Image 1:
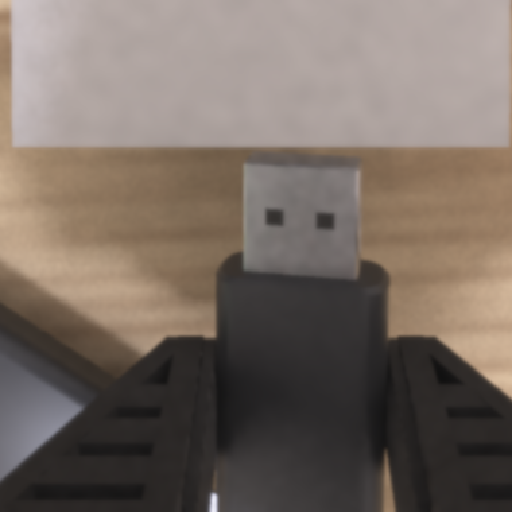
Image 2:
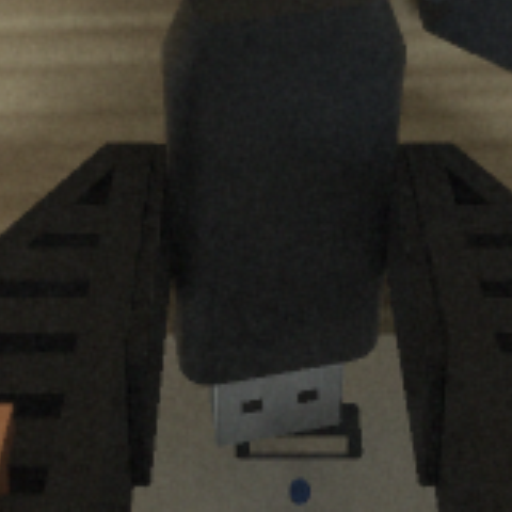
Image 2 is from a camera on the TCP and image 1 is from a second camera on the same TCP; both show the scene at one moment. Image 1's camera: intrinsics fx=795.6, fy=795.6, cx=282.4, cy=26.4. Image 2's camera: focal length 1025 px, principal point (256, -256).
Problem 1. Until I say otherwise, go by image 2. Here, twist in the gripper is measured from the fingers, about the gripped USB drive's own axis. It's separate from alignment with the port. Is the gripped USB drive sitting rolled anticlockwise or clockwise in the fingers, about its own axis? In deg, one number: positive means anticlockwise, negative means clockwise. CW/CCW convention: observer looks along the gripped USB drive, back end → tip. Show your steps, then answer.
Across its tip, its midline runs from (213, 424) to (335, 401)
Square in the fingers, that would run from (212, 412) to (336, 413)
So it's rolled about 10° anticlockwise
Final answer: +10

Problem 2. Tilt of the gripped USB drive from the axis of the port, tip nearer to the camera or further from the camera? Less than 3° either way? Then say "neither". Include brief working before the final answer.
Tip at (274, 412)
50 mm back along its center line: (284, 13)
If it were straight, that would be at (281, 67)
The difference has a component of 56.3 px further from the camera
At about 10.92 px/mm, that's 56.3 / 10.92 = 5.2 mm
Its back end leans asin(5.2 / 50) = 6° that way, so its tip points nearer to the camera
Final answer: Nearer

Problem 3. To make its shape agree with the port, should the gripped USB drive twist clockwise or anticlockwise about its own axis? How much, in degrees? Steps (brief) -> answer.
Across its tip, its midline runs from (213, 424) to (335, 401)
Matched to the port, that would run from (212, 412) to (336, 413)
So it's rolled about 10° anticlockwise
Final answer: Clockwise, 10°
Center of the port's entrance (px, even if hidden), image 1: (281, 128)
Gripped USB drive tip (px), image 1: (303, 159)
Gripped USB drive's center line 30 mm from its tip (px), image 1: (301, 425)
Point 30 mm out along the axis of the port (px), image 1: (281, 412)
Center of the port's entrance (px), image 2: (297, 430)
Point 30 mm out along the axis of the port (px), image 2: (306, 257)
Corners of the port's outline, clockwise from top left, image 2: (235, 403), (358, 403), (363, 458), (234, 458)
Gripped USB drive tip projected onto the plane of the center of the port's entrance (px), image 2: (274, 428)
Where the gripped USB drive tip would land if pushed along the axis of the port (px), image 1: (303, 128)

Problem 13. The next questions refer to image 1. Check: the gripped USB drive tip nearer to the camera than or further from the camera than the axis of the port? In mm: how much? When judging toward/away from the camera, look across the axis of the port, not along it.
Further, 0.2 mm
